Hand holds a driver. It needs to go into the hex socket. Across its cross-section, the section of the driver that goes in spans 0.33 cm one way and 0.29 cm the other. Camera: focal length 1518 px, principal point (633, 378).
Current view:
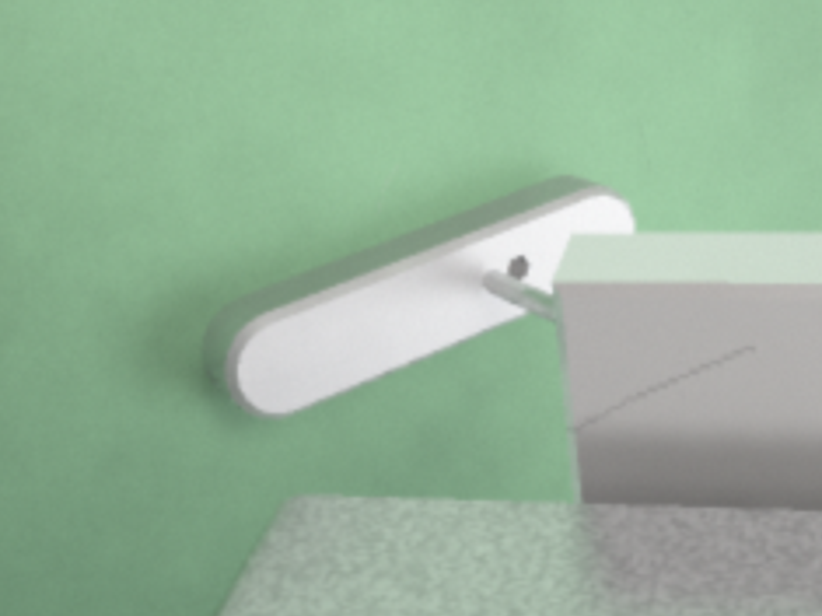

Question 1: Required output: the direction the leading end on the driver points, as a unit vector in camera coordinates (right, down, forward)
[-0.59, -0.28, 0.76]
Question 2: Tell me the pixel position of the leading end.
(490, 280)
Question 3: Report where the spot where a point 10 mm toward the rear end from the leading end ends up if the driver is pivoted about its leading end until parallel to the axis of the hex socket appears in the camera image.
(529, 299)
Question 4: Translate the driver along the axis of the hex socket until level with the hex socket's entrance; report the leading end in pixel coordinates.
(490, 280)
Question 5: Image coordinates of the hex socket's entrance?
(518, 268)
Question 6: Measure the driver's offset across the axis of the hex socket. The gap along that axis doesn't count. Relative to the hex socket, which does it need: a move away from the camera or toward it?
away
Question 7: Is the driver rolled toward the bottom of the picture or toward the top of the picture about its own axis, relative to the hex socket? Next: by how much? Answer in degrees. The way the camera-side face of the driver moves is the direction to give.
Hard to tell from this view: somewhere between 34° up and 6° down. I'd look again from closer, or from another side.
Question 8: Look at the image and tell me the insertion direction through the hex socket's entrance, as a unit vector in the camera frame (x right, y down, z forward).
[-0.57, -0.29, 0.77]
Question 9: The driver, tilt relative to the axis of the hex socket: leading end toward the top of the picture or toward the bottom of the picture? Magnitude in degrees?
Down, 1°
